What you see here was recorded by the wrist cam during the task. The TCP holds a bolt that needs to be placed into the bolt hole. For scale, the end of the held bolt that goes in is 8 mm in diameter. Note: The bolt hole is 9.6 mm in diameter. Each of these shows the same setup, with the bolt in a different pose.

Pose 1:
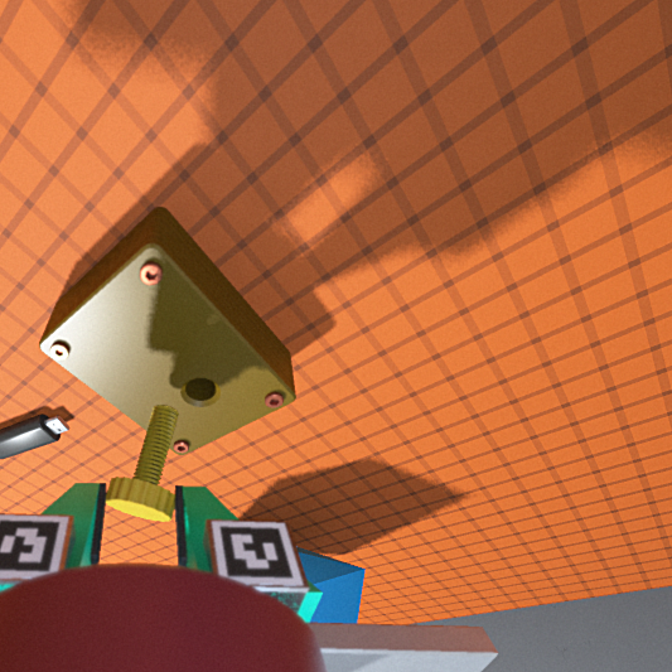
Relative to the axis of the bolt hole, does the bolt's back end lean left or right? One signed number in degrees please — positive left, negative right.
+9
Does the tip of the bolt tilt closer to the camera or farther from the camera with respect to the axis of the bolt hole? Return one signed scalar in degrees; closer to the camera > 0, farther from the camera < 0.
+20
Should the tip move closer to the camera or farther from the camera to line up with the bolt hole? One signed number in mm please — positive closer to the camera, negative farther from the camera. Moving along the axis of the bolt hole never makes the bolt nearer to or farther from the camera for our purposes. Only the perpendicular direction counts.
+0.4
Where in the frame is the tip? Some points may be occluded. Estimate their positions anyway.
(166, 410)
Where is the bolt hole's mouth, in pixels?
(200, 392)

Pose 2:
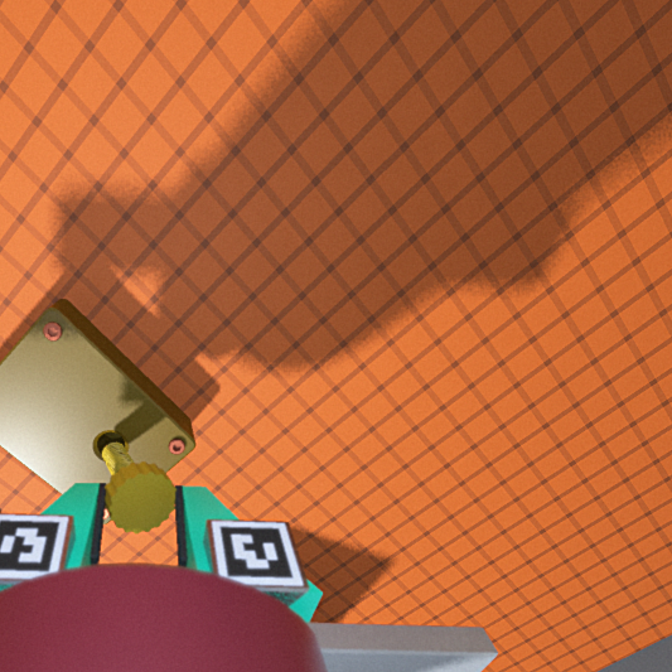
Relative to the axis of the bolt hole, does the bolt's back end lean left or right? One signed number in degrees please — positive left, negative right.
-19
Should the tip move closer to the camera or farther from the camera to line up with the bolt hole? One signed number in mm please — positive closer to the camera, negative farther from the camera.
-0.8
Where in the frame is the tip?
(113, 452)
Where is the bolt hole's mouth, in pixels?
(110, 446)

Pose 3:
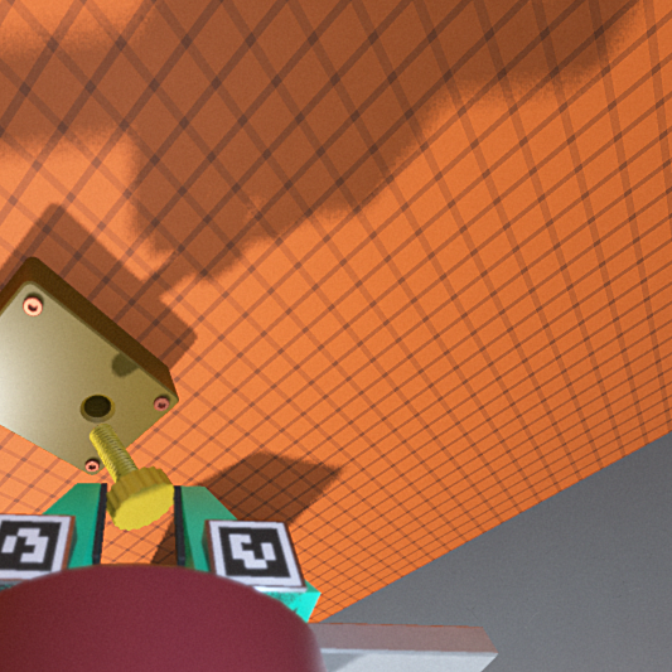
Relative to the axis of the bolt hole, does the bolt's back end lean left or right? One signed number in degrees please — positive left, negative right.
-18
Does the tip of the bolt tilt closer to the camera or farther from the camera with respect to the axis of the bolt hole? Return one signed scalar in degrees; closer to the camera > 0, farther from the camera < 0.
+7
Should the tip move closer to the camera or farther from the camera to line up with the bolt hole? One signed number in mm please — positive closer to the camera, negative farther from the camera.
-3.9
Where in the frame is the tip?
(100, 432)
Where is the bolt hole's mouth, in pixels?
(97, 408)

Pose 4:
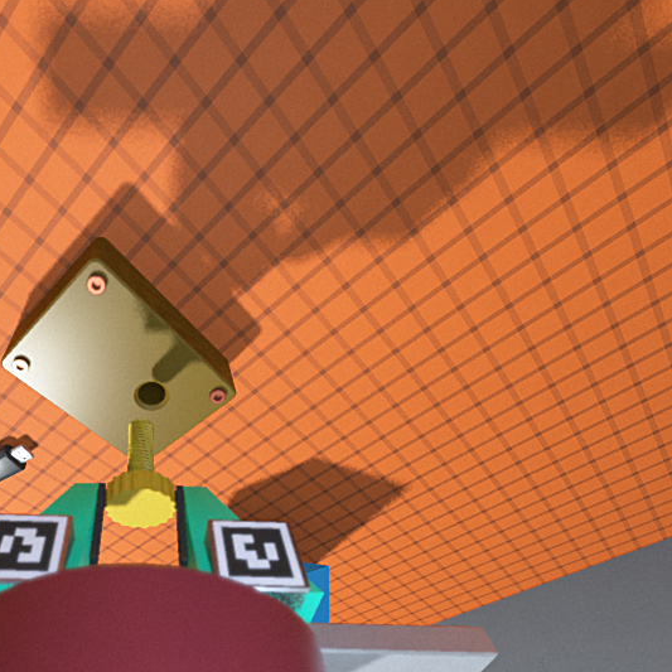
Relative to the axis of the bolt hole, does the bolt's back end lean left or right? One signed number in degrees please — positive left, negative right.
0
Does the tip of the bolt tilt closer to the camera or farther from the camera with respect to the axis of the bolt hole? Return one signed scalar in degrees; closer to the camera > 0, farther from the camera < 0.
+8
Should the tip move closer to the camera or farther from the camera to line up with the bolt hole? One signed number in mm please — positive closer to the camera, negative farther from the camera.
+1.0
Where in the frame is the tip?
(141, 426)
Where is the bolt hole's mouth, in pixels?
(151, 396)

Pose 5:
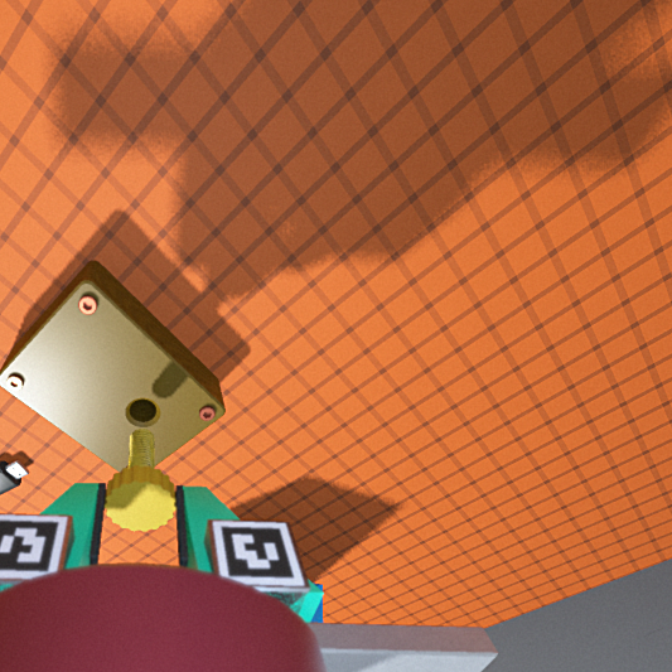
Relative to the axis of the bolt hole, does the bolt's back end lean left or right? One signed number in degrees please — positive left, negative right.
0
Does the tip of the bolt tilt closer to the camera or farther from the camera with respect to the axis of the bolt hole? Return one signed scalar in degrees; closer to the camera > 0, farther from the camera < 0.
0
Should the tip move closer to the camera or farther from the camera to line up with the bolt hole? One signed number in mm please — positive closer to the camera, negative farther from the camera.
0.0
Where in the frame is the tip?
(142, 437)
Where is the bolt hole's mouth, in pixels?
(142, 413)

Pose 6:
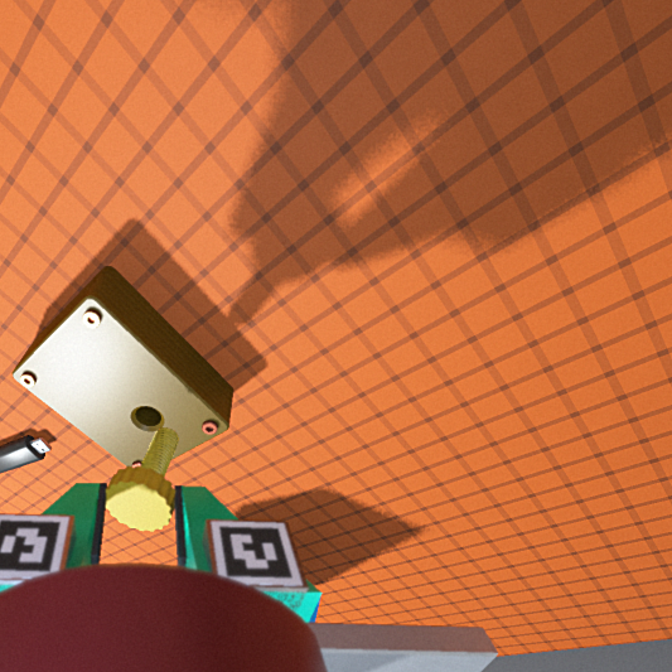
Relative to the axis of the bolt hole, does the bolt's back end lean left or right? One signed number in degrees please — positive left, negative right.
+6
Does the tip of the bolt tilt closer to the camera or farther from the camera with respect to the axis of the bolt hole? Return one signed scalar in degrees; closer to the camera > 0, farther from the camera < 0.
-4
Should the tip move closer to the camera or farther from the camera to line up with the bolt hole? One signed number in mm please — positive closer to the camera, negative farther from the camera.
-8.9
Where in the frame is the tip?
(167, 436)
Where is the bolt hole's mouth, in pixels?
(147, 419)

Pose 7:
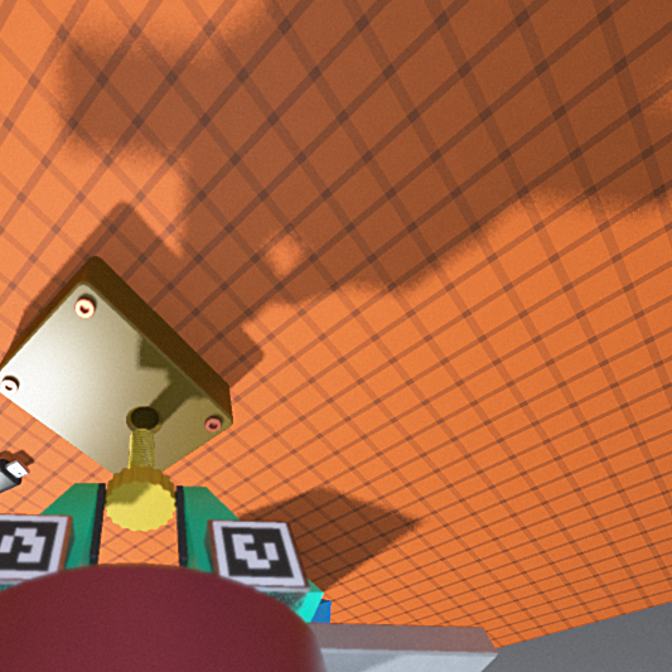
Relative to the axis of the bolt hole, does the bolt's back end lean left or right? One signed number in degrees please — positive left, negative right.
-3
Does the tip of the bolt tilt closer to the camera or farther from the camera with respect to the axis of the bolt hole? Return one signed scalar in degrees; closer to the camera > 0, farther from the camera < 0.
-3
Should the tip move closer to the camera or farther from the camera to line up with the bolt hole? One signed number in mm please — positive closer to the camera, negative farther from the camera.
+3.0
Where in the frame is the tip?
(142, 437)
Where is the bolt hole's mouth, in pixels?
(144, 421)

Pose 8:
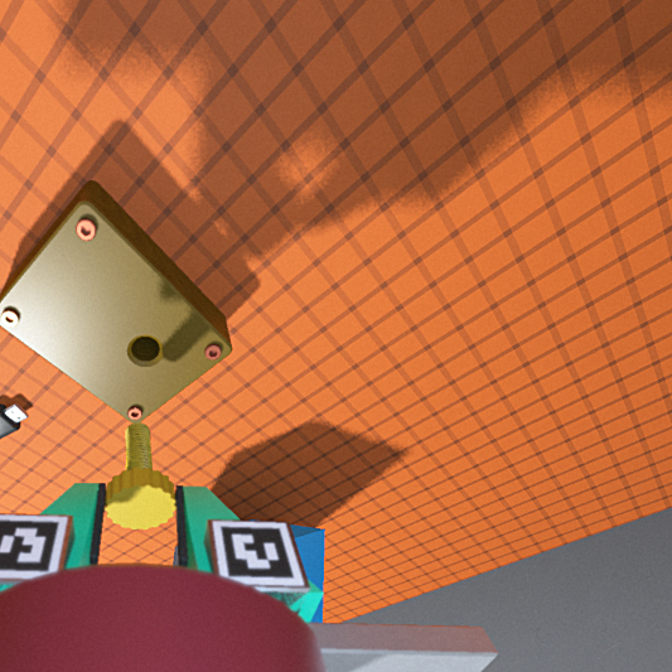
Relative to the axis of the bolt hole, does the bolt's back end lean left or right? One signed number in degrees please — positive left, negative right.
-3
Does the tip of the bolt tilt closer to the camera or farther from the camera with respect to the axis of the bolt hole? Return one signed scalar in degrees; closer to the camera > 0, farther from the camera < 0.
0
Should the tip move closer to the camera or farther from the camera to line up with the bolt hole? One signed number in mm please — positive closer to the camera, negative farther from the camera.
+15.1
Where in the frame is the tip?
(137, 431)
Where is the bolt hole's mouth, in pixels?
(145, 351)
